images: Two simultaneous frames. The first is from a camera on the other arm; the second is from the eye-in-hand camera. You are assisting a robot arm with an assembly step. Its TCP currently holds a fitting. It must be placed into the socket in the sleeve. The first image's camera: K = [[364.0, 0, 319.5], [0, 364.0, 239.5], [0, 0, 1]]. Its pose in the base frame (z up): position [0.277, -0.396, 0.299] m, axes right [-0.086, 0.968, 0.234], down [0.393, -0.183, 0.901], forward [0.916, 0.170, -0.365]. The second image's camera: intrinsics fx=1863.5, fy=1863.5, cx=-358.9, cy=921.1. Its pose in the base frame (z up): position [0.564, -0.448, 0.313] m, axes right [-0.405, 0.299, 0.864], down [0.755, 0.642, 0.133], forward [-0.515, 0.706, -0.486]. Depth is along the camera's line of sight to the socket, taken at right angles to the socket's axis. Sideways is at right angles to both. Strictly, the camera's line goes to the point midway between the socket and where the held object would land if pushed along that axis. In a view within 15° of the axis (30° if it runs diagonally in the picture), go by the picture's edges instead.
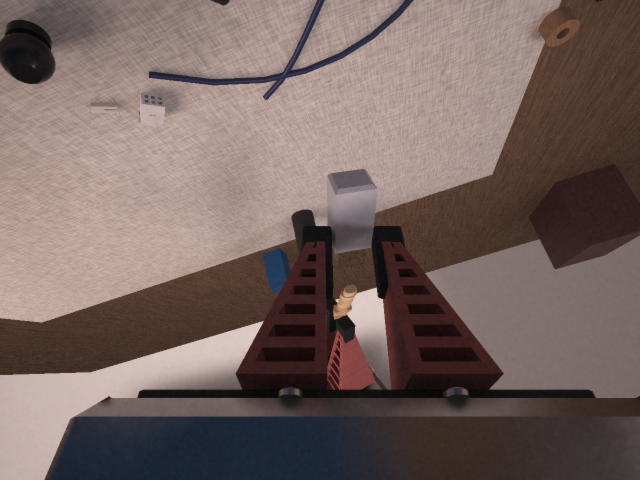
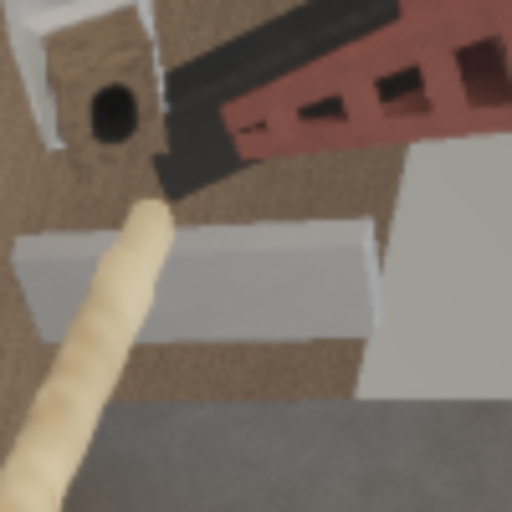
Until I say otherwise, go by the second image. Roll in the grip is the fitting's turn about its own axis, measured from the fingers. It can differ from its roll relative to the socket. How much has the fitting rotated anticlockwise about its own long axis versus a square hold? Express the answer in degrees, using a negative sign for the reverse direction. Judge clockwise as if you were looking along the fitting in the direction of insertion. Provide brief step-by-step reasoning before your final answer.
Across its tip, its midline runs from (133, 224) to (172, 222)
Square in the fingers, that would run from (133, 217) to (172, 229)
So it's rolled about 23° anticlockwise
Final answer: 23

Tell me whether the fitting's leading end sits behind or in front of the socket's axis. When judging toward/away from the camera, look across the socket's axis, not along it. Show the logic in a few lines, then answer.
The second image: tip at (152, 223), socket at (113, 115)
The first image: tip at (350, 289), socket at (348, 259)
Let g be the gap along the axis, d the offset away from the second image's camera, and s the offset to the right in the second image
s ≈ -0.3 mm
In the second image it looks 9.3 mm out along the axis: 0.46 g + 0.89 d = 9.3
In the first image it looks 12.1 mm out along the axis: 0.71 g - 0.08 d + 0.7 s = 12.1
Solving: g = 17.5 mm, d = 1.4 mm
Final answer: Behind
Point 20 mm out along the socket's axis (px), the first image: (346, 293)
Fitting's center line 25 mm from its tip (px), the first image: (345, 299)
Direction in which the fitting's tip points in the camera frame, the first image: [0.01, -0.34, -0.94]
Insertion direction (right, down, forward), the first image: [-0.02, -0.74, -0.67]
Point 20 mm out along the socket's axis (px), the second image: (156, 222)
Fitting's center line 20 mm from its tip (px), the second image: (78, 384)
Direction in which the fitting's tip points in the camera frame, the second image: [0.41, -0.80, 0.43]
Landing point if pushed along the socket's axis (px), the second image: (116, 129)
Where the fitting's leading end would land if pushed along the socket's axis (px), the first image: (351, 258)

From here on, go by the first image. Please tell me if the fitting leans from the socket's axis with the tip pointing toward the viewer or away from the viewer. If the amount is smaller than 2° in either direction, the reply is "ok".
Toward

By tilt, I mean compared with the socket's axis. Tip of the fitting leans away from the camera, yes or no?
No
